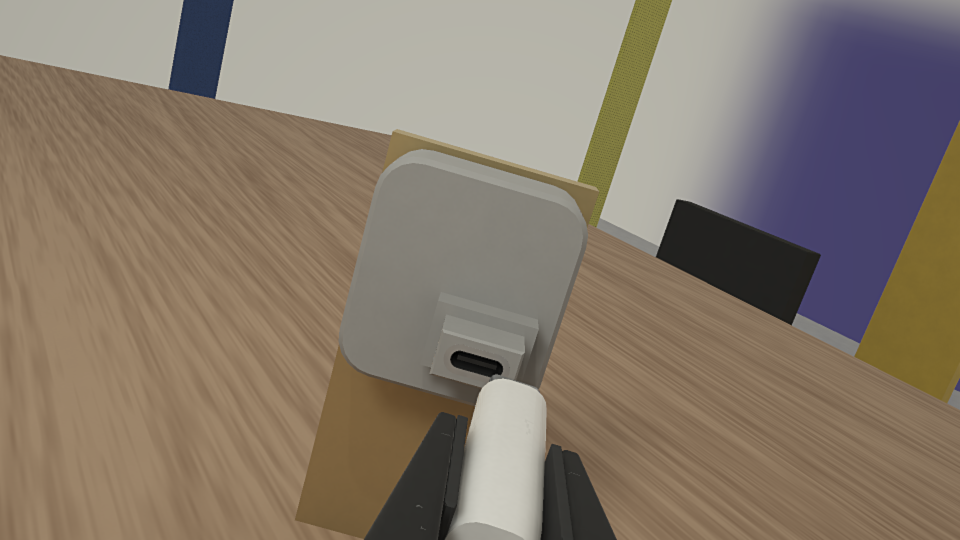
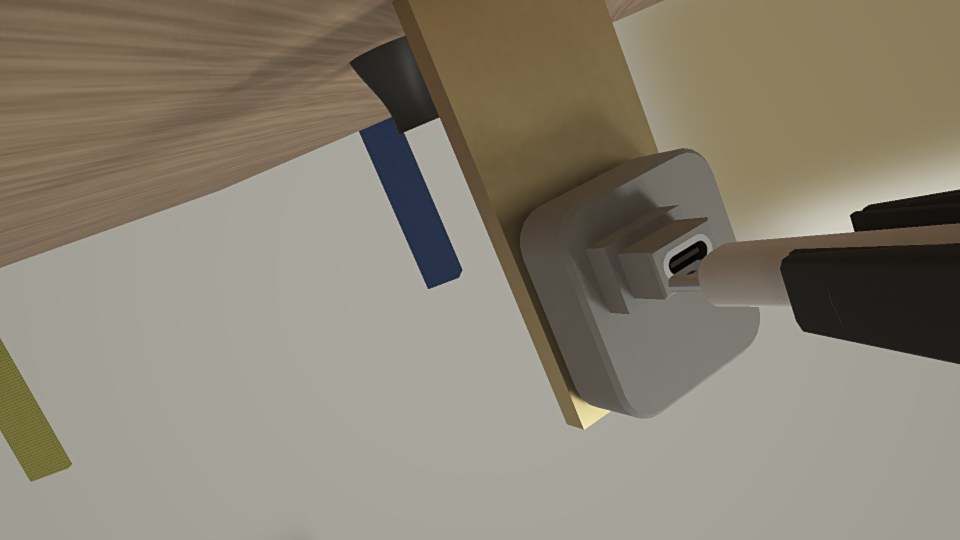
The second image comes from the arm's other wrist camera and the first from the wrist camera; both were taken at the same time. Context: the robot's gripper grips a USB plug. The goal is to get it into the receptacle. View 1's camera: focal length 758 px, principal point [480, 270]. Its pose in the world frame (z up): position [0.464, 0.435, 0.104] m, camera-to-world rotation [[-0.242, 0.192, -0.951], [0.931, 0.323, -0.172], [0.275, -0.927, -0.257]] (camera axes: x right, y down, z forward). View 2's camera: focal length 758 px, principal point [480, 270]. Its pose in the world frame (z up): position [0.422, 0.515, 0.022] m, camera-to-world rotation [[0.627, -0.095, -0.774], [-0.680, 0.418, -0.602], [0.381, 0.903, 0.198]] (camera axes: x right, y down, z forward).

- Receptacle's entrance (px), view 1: [476, 364]
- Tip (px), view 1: [514, 387]
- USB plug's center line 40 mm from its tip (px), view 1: [492, 533]
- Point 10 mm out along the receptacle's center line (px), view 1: [473, 389]
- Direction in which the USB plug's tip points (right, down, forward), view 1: [0.10, -0.24, 0.97]
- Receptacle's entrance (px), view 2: [688, 257]
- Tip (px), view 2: [685, 275]
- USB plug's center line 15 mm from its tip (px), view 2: [768, 272]
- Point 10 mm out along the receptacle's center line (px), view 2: [735, 256]
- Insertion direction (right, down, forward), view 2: [-0.47, 0.00, 0.88]
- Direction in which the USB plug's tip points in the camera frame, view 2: [-0.52, 0.03, 0.85]
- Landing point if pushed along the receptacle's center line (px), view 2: [661, 275]
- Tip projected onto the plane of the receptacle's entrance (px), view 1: [514, 373]

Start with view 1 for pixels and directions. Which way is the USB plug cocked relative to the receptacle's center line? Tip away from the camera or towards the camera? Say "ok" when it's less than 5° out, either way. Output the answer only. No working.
ok

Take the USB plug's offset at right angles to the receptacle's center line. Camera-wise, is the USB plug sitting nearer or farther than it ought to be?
farther

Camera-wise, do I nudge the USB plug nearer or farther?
nearer

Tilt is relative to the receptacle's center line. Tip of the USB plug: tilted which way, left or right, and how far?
4° to the right

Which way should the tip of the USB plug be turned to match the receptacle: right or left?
Left
